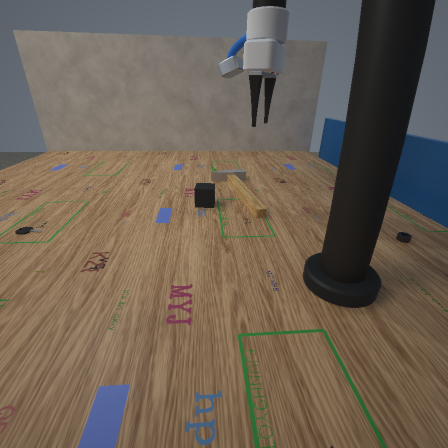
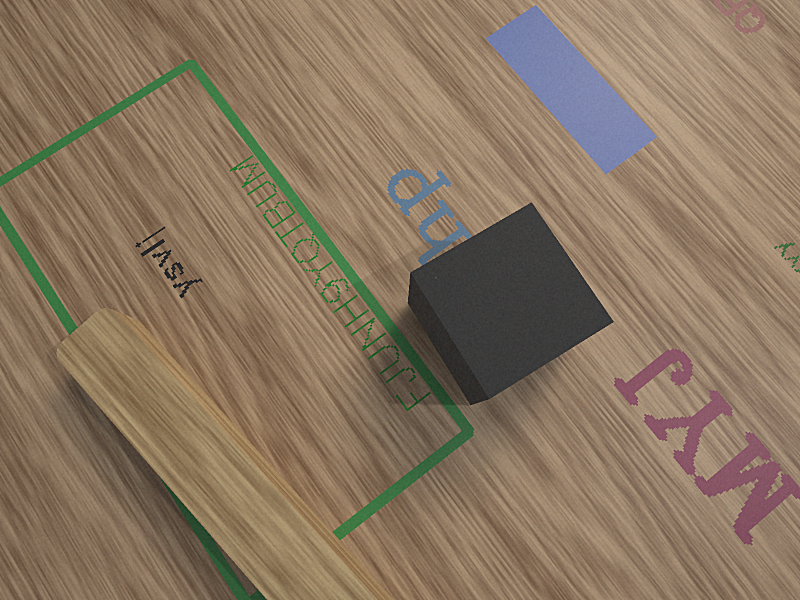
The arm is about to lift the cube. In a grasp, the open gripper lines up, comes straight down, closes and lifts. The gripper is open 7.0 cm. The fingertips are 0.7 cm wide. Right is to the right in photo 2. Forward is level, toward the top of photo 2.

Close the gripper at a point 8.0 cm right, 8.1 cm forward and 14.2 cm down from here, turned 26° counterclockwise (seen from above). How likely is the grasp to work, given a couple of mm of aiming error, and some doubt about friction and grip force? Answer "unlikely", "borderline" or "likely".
likely
